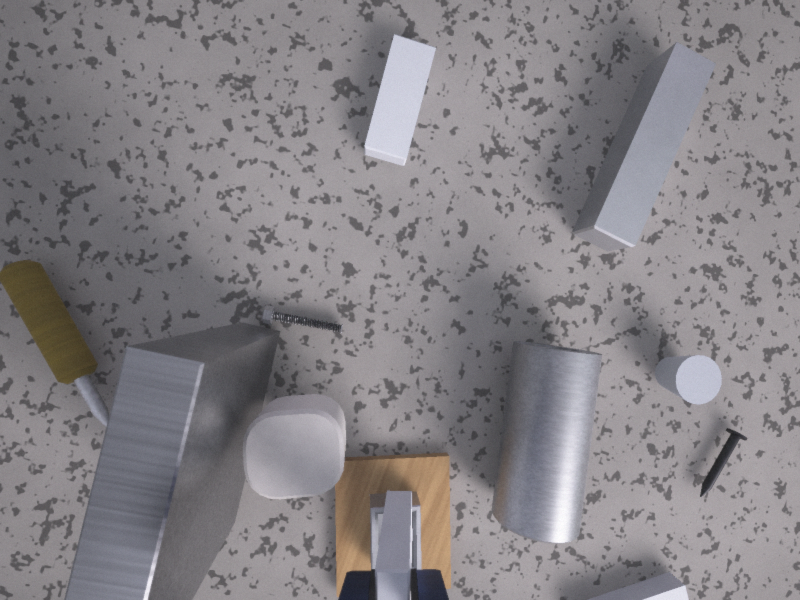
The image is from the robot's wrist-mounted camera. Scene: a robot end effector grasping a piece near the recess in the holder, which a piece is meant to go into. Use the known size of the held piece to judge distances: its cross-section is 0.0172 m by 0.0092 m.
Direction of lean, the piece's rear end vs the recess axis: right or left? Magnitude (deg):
Left, 8°

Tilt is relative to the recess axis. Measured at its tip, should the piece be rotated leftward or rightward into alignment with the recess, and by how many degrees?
Leftward, 8°

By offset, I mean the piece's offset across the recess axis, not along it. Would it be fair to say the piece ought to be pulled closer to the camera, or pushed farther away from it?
pushed

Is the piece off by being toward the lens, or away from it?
Toward the lens, 12.1 mm.
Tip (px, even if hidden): (399, 512)
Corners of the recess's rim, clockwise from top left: (378, 515), (413, 513), (414, 569), (379, 571)
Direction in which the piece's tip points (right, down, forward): [0.04, -0.03, 1.00]
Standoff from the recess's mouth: 0.0025 m
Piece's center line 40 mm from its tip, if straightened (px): (412, 580)
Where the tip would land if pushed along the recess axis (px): (399, 509)
